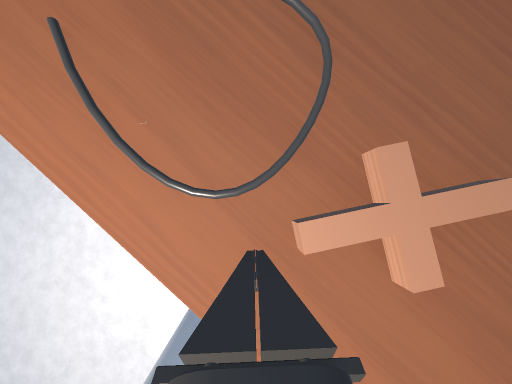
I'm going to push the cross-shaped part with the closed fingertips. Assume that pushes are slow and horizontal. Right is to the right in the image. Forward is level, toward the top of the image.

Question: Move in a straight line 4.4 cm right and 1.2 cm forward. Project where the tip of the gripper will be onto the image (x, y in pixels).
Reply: [317, 237]

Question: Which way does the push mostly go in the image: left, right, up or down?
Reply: right

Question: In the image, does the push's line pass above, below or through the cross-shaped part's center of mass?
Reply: Through it

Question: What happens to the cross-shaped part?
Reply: It slides along with almost no turn.

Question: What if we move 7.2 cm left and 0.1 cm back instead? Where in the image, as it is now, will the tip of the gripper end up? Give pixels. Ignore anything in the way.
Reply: [153, 257]

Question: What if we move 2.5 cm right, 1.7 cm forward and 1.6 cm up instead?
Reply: [295, 234]

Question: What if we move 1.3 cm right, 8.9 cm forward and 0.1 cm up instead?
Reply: [272, 131]

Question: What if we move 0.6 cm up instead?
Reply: [255, 257]
